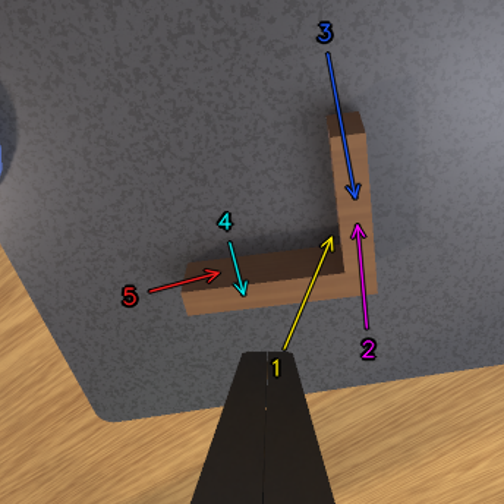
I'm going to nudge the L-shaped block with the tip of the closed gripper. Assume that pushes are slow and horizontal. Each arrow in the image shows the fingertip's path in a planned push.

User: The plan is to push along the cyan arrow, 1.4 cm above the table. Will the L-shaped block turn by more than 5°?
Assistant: Yes

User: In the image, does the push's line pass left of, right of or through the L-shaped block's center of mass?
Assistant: Left of it

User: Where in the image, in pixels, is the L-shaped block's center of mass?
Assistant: (308, 244)

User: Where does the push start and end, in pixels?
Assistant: From (229, 242) to (243, 294)
